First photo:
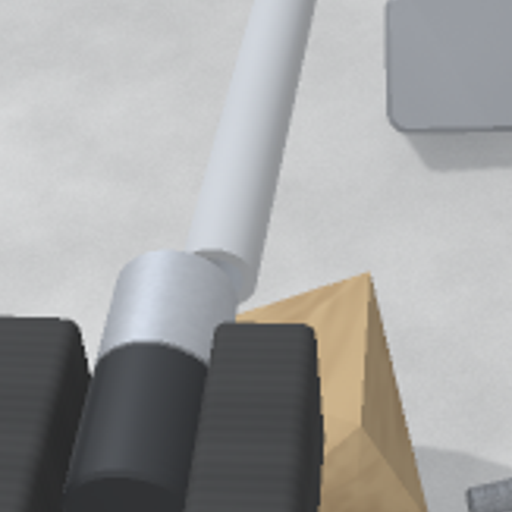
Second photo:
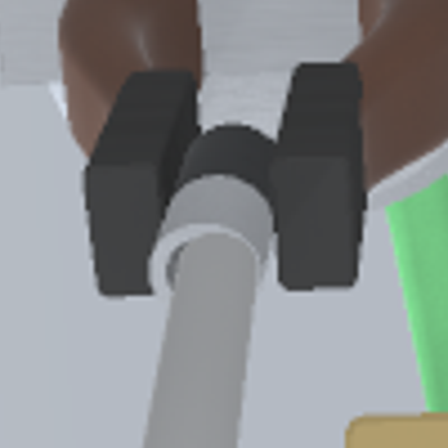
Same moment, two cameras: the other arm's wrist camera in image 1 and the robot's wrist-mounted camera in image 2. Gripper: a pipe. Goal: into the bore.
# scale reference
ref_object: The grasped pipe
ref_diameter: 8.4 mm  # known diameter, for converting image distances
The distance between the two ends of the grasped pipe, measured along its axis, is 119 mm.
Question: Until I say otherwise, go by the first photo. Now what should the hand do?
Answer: Swing the pipe's rear end 2 deg left, pivoting on its tip. Move the pipe 4 mm left and 4 mm towards the camera. Then push it straight in.
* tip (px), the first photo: (217, 278)
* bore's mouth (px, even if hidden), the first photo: (176, 296)
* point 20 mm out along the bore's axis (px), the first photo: (203, 174)
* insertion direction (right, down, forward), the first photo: [0.00, 0.56, -0.83]
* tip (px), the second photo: (217, 268)
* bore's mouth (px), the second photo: (206, 274)
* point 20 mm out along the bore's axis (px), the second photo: (181, 365)
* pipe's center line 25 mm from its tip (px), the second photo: (197, 395)
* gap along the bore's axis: 8 mm
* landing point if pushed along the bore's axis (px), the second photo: (226, 235)
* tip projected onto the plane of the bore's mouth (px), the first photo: (208, 330)
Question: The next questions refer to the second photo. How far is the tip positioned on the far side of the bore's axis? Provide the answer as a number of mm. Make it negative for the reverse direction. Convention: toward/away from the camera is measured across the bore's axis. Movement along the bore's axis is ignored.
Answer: -5
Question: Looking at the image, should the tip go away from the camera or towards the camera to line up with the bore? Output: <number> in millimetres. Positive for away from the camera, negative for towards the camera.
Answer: 5
